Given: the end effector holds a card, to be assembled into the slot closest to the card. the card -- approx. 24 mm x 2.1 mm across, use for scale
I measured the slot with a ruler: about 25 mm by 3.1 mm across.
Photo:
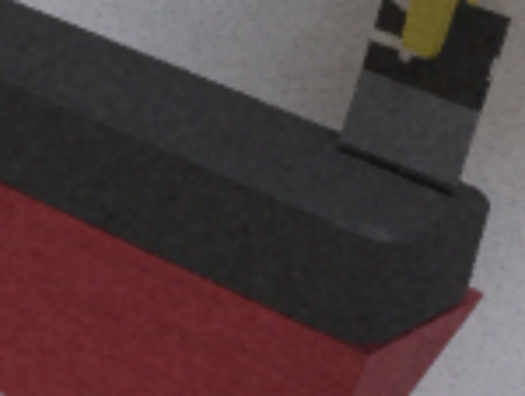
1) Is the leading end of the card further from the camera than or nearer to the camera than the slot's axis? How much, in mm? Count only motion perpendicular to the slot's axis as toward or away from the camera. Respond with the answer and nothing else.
nearer, 0.2 mm

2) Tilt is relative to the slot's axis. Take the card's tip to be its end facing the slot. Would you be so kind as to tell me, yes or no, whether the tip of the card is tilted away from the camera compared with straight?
No

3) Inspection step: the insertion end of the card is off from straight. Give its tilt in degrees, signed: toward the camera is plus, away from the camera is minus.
6°

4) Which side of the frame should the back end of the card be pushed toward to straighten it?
Left

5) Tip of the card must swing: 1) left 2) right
2

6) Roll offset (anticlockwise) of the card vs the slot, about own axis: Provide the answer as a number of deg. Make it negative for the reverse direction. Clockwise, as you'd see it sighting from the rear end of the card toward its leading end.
4
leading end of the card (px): [397, 163]
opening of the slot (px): [396, 171]
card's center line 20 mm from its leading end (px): [430, 59]
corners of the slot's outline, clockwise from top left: [335, 149], [344, 147], [458, 194], [451, 197]
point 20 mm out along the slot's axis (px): [423, 68]
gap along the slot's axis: 1.6 mm
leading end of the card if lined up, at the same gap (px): [398, 163]
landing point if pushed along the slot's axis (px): [395, 171]
